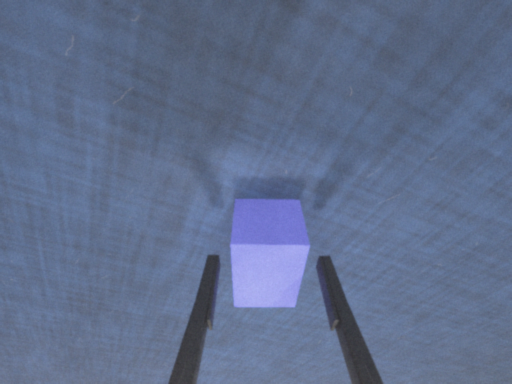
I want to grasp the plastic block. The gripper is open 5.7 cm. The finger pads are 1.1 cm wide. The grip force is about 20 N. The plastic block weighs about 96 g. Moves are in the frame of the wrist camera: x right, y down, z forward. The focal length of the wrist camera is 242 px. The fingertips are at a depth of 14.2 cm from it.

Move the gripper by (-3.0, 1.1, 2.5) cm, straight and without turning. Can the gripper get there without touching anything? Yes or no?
No

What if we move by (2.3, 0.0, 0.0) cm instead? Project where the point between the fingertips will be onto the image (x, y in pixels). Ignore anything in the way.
(308, 260)
